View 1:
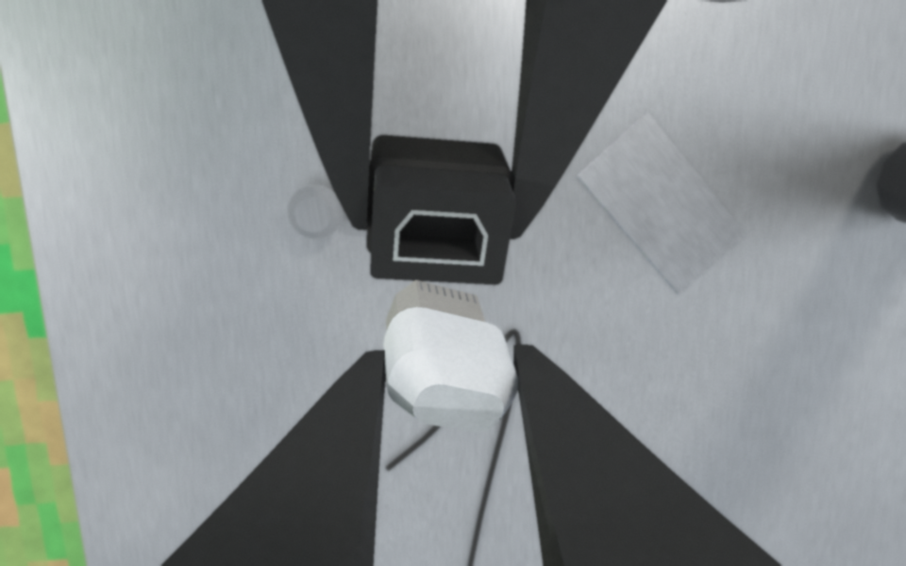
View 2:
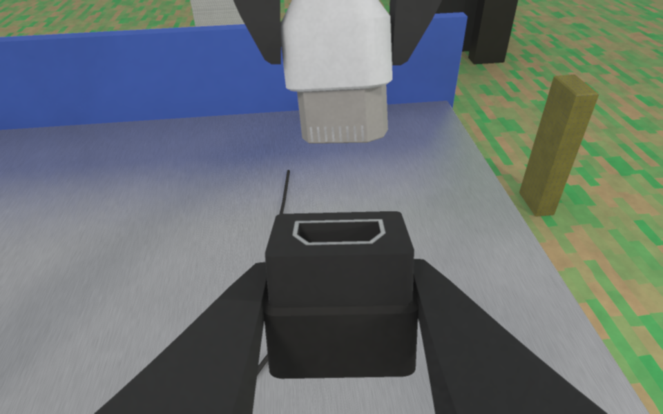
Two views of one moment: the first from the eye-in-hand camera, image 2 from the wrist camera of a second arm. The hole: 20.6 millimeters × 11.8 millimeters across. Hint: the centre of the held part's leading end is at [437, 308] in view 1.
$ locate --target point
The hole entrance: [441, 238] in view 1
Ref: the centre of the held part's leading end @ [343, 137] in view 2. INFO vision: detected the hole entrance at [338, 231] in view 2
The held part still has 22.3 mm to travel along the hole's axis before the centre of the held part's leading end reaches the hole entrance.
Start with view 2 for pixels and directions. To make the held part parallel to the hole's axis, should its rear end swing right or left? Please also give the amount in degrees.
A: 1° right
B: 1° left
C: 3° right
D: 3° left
C

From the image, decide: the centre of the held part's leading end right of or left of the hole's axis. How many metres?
right, 0.002 m

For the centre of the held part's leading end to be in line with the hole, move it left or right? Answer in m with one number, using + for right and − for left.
-0.002

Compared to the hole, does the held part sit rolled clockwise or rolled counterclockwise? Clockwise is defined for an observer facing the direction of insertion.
clockwise

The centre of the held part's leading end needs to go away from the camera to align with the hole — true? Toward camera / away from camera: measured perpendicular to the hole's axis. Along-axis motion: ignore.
no

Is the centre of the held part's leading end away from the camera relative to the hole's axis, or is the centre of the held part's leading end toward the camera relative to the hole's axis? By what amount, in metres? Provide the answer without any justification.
away, 0.006 m
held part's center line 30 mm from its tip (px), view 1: [457, 400]
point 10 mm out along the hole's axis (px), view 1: [444, 258]
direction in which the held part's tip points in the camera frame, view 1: [-0.13, -0.50, 0.85]
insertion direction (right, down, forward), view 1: [-0.07, -0.51, 0.86]
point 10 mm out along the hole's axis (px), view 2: [337, 193]
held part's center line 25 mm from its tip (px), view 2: [334, 26]
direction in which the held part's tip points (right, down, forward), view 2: [0.09, 0.92, 0.37]
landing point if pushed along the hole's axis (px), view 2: [344, 222]
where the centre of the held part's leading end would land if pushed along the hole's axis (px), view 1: [432, 258]
